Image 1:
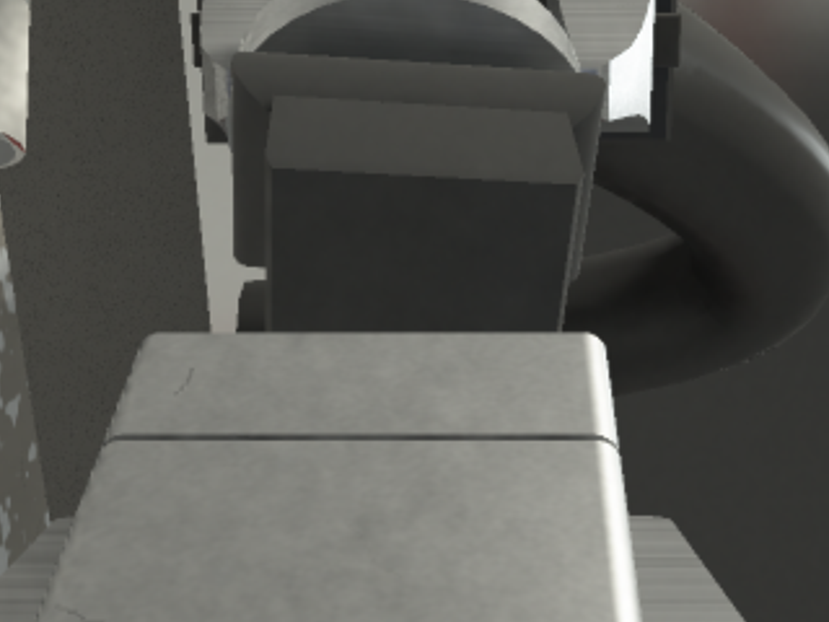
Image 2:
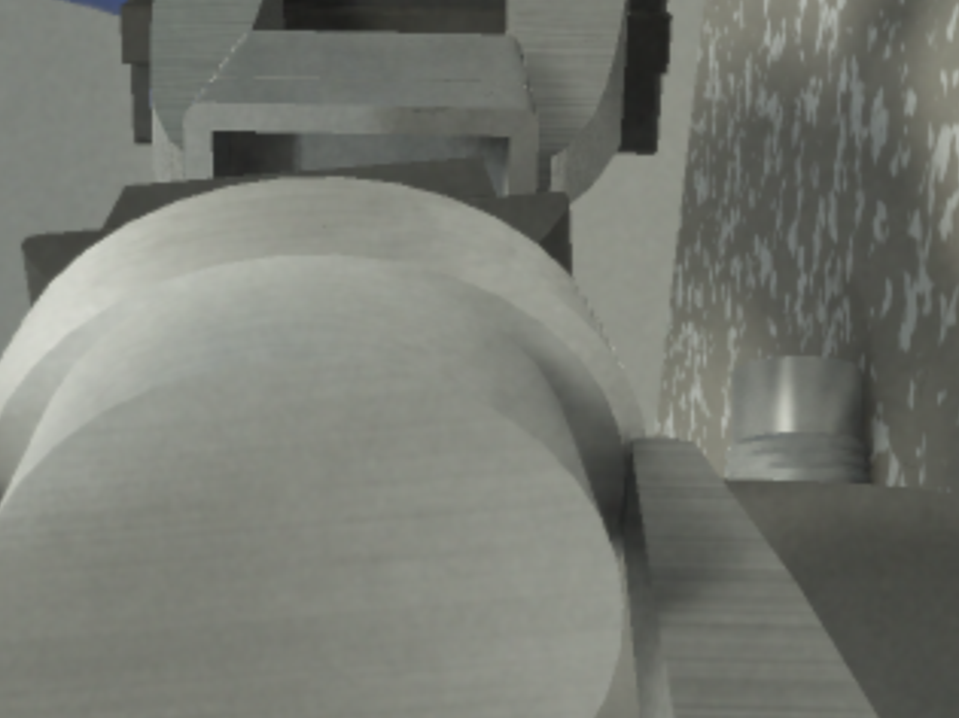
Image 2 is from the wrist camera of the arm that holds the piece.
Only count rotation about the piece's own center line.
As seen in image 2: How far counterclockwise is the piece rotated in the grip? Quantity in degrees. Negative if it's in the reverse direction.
5
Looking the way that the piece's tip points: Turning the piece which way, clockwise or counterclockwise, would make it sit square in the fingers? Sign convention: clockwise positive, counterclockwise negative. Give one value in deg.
5
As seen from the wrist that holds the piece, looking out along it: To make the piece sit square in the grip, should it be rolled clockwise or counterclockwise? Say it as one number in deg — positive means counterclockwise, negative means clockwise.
-5
